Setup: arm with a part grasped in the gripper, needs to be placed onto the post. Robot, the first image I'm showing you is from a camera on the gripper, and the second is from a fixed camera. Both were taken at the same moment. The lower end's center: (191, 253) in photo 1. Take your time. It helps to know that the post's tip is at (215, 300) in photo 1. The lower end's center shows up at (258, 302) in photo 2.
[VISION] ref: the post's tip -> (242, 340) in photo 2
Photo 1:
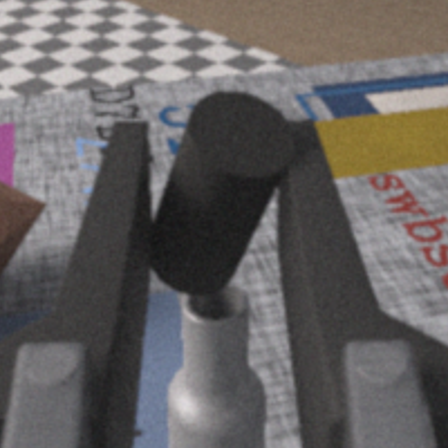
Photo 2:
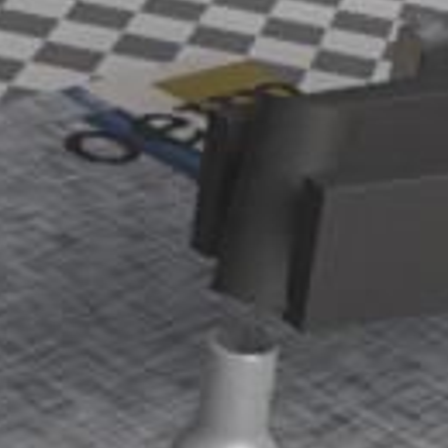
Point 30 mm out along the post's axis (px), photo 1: (213, 140)
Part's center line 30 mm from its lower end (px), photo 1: (240, 135)
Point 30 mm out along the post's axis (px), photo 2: (269, 163)
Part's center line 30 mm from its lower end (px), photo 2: (310, 110)
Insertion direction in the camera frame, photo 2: [-0.15, 0.88, 0.46]
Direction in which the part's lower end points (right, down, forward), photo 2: [-0.26, 0.96, 0.05]
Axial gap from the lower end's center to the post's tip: 8.7 mm
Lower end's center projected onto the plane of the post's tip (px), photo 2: (251, 353)
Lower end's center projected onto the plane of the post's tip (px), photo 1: (192, 296)
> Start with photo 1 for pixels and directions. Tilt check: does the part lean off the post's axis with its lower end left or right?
Left
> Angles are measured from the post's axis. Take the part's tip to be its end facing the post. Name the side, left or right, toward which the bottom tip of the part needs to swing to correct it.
right
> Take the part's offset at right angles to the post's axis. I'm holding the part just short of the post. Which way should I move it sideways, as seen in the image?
Right.
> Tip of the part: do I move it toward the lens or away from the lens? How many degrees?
Toward the lens, 21°
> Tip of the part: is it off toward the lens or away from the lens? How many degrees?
Away from the lens, 21°
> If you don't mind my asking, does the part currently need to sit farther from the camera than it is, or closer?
closer
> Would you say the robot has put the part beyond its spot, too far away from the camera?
Yes
